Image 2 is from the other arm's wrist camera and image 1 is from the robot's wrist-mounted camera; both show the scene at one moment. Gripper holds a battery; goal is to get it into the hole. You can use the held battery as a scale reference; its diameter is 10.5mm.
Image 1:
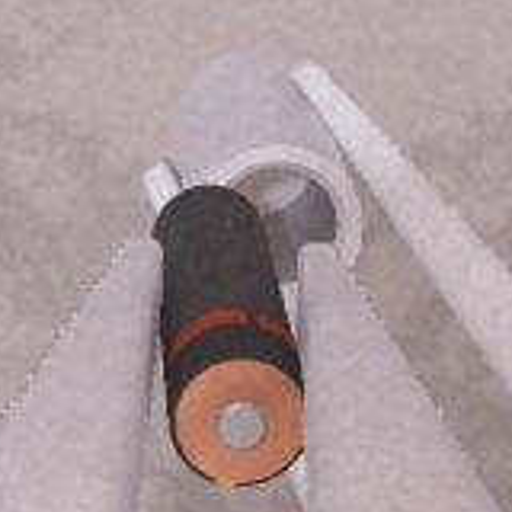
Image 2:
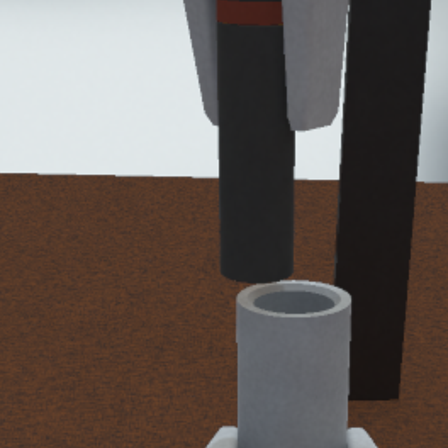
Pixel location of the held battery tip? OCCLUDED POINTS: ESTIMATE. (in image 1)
[208, 237]
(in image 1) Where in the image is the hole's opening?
[276, 229]
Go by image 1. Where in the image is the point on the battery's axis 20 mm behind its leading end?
[221, 310]
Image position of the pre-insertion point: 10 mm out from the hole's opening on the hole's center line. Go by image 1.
[286, 262]
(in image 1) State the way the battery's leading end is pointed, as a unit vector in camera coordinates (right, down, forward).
[-0.08, -0.26, 0.96]
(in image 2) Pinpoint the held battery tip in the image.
[256, 273]
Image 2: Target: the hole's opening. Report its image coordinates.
[294, 298]
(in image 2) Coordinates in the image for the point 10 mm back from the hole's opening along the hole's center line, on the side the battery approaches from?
[295, 229]
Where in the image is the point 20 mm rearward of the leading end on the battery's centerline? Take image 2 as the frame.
[256, 133]
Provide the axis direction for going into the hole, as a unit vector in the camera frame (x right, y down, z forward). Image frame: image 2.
[-0.03, 0.93, 0.37]
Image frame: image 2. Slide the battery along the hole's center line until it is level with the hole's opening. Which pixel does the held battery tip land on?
[257, 289]
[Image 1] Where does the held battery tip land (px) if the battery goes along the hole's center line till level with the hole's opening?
[207, 230]
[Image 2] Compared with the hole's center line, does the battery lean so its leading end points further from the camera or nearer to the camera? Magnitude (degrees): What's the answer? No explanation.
0°
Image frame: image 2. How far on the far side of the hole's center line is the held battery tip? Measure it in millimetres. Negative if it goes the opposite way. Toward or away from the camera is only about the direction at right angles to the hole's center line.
+4
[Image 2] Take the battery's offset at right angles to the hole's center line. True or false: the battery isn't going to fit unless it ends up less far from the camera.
True
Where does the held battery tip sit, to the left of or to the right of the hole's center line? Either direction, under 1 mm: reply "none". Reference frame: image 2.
left
